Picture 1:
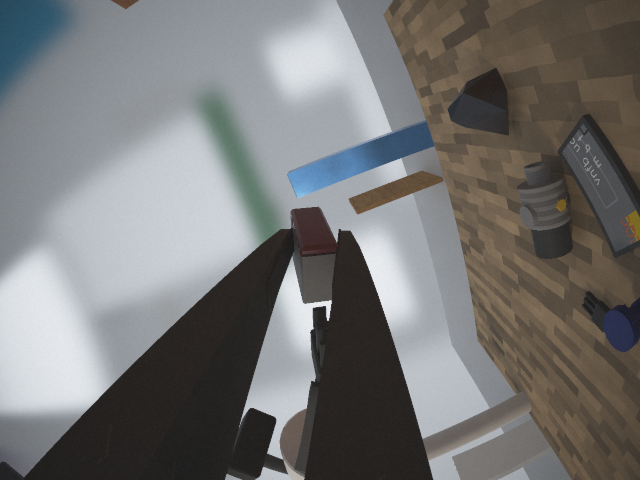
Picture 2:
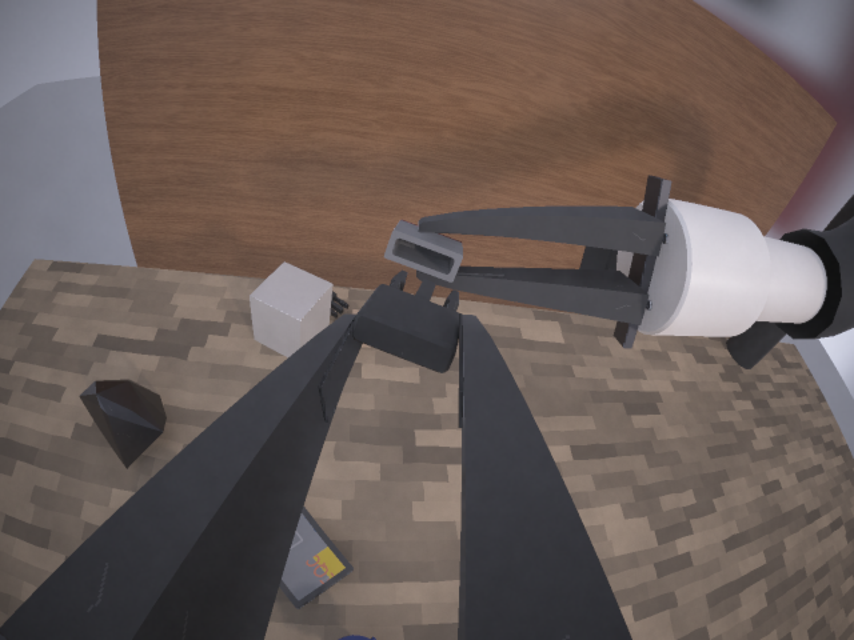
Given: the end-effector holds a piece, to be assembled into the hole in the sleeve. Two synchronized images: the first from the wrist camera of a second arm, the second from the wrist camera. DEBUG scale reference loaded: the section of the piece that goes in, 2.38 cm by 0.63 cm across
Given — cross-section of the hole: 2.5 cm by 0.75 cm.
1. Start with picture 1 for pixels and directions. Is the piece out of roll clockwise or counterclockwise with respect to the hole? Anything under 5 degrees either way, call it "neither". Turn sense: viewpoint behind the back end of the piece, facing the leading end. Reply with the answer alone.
neither
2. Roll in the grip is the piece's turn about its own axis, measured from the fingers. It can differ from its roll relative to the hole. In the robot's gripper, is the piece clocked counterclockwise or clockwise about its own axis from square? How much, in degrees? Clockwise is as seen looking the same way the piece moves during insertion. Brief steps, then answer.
Across its leading end, its midline runs from [316, 325] to [330, 323]
Square in the fingers, that would run from [316, 323] to [330, 325]
So it's rolled about 20° clockwise
Answer: Clockwise, 20 degrees
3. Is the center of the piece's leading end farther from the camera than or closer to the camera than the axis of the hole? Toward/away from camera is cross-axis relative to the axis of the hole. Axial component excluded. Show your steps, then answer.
Picture 1: leading end at [323, 324], hole at [312, 276]
Picture 2: leading end at [427, 288], hole at [423, 256]
Let g be the gap along the axis, d the offset away from picture 1's camera, and s the offset to the right in picture 1
s ≈ 4.4 mm
In picture 1 it looks 21.2 mm out along the axis: 0.78 g - 0.62 d + 0.01 s = 21.2
In picture 2 it looks 4.5 mm across the axis (right is positive): -0.99 d + 0.11 s = 4.5
Solving: g = 23.9 mm, d = -4.1 mm
Answer: Closer
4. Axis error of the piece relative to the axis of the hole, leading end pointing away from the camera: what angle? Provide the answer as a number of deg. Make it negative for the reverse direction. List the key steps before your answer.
Leading end at [323, 324]
20 mm back along its center line: [323, 349]
If it were straight, that would be at [322, 352]
The difference has a component of 2.7 px farther from the camera
At about 1.6 px/mm, that's 2.7 / 1.6 = 1.7 mm
Its back end leans asin(1.7 / 20) = 5° that way, so its leading end points closer to the camera
Answer: -5
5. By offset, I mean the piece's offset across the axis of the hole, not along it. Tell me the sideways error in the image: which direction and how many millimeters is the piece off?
Right, 4.4 mm
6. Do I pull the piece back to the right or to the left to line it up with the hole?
left
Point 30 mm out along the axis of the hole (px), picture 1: [313, 327]
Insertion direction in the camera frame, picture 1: [0.00, -0.85, -0.52]
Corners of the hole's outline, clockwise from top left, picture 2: [397, 237], [455, 259], [448, 275], [391, 254]
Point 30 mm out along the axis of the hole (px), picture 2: [416, 280]
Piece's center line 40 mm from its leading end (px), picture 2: [403, 339]
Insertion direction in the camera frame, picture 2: [0.07, -0.41, 0.91]
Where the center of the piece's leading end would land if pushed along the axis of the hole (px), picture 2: [431, 268]
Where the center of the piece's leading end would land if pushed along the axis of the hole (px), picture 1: [323, 283]
